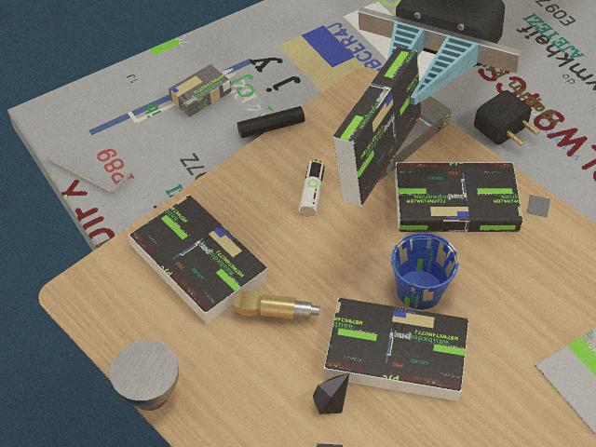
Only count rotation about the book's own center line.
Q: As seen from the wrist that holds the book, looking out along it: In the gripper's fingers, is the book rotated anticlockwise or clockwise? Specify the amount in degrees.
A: 4° clockwise

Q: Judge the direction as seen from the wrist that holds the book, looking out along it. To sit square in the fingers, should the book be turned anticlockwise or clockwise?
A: Anticlockwise

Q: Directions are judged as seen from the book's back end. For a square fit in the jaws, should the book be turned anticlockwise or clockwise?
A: Anticlockwise
